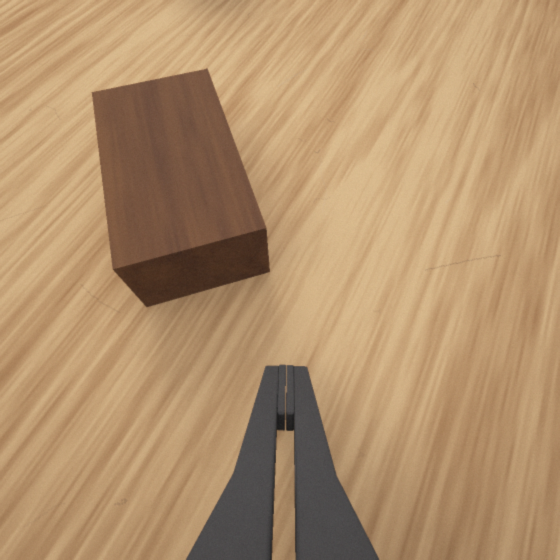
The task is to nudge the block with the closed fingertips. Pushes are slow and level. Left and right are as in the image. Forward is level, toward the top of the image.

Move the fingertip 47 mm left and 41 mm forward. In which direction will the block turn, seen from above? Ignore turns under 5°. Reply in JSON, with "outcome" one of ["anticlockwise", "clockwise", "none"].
{"outcome": "clockwise"}

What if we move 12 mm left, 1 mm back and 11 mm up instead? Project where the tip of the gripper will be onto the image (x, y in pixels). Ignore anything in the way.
(248, 366)

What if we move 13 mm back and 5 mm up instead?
(286, 408)

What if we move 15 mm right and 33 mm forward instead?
(324, 288)

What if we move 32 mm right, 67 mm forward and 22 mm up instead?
(368, 179)

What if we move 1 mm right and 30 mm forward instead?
(286, 294)

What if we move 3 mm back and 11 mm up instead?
(286, 372)
